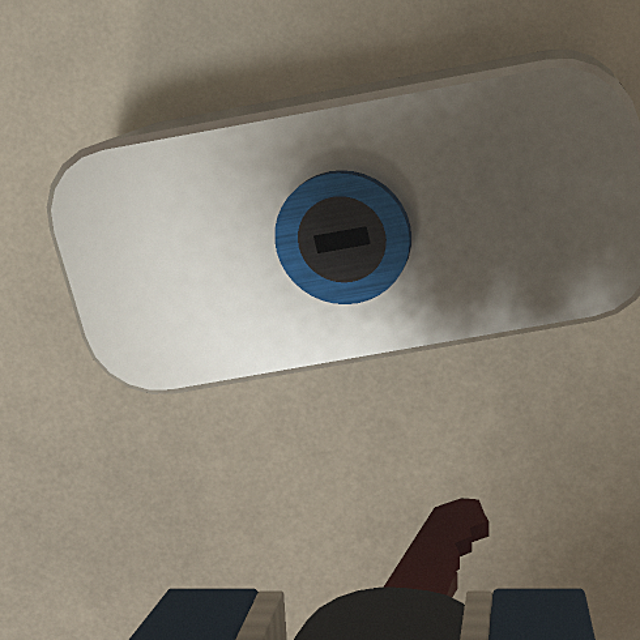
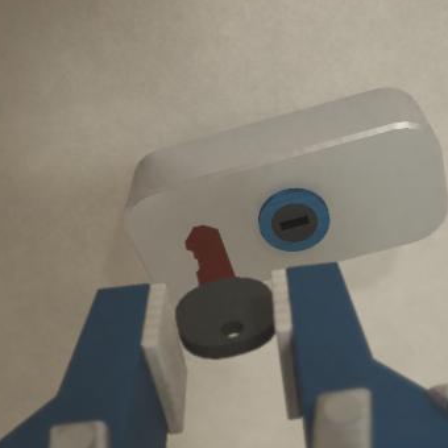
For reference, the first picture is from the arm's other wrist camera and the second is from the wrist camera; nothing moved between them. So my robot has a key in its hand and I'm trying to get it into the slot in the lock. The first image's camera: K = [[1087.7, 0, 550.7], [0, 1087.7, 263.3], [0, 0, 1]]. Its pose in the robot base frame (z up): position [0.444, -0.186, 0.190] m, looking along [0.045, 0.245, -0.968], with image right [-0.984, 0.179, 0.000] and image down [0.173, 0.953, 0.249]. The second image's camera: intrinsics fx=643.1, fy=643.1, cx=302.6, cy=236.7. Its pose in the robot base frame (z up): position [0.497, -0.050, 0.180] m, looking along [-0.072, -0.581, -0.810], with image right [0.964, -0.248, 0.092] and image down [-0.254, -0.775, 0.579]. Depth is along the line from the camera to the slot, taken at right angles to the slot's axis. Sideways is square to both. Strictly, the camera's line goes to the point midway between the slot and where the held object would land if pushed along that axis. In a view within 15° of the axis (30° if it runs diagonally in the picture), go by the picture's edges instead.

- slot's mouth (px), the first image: [342, 239]
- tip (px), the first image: [470, 506]
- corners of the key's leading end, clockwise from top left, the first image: [461, 497], [479, 499], [479, 514], [462, 512]
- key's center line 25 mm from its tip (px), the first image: [404, 621]
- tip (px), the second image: [199, 229]
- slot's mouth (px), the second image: [294, 223]
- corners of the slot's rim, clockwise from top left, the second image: [279, 222], [307, 215], [309, 223], [281, 230]
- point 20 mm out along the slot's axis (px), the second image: [300, 265]
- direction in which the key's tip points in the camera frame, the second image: [-0.30, -0.52, 0.80]
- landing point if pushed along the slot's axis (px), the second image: [204, 151]
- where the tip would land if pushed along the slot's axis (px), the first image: [487, 399]

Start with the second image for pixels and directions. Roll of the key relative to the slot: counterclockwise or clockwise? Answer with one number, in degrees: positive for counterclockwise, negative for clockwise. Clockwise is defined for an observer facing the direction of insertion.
-10.3

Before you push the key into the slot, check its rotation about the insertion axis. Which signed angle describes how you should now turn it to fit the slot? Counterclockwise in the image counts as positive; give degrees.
+10.3°

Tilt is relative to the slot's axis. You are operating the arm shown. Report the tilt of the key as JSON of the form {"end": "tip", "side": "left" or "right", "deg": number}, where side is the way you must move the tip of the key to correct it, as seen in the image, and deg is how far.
{"end": "tip", "side": "right", "deg": 11.9}

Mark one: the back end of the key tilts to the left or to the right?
right

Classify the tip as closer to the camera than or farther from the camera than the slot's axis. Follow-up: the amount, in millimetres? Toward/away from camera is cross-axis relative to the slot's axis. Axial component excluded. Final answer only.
closer, 24.4 mm

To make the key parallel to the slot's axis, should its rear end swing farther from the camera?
yes

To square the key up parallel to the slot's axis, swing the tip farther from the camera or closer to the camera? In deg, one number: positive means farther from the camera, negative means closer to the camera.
-2.7

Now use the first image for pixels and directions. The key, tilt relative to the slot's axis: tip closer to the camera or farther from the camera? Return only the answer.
closer

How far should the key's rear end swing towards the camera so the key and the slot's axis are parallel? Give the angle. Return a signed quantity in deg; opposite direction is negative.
6.3

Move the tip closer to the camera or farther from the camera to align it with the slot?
closer

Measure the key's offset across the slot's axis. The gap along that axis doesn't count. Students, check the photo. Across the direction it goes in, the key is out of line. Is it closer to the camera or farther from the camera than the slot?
Farther
